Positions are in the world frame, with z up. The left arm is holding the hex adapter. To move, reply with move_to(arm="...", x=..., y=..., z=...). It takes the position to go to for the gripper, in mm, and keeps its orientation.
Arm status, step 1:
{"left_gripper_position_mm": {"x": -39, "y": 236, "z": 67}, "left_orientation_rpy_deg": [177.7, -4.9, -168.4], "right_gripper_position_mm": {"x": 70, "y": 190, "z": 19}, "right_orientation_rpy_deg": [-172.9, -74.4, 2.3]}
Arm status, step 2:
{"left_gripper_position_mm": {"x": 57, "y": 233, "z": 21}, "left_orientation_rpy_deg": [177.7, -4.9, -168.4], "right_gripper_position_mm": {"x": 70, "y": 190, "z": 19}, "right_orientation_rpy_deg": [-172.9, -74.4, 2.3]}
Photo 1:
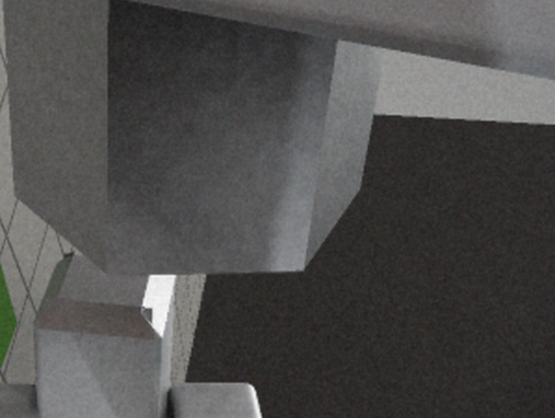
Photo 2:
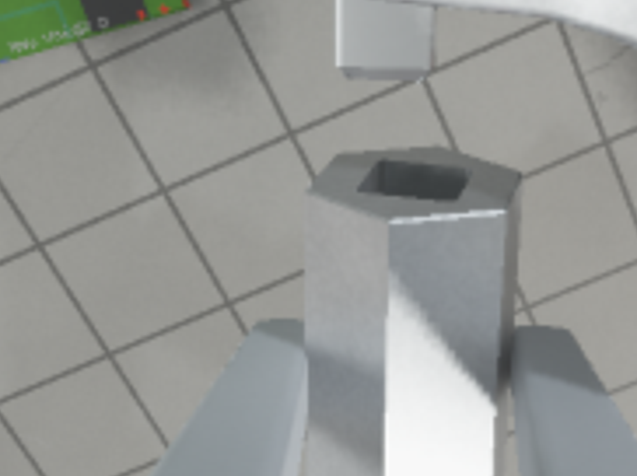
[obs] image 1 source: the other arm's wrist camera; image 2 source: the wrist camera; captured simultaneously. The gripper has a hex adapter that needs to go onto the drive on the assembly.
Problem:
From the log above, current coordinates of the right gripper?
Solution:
{"x": 70, "y": 190, "z": 19}
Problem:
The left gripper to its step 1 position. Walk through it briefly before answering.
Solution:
Now at {"x": 57, "y": 233, "z": 21}
Move by {"x": -96, "y": 3, "z": 46}
x: 57 - 96 = -39
y: 233 + 3 = 236
z: 21 + 46 = 67
So: move_to(arm="left", x=-39, y=236, z=67)
